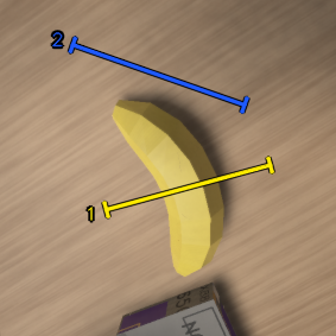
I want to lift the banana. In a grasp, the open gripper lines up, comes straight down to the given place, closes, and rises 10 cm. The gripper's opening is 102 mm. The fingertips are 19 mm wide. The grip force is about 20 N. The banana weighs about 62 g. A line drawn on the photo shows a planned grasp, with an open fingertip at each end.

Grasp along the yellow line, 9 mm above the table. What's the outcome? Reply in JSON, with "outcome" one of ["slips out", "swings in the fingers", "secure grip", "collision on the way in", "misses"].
{"outcome": "secure grip"}
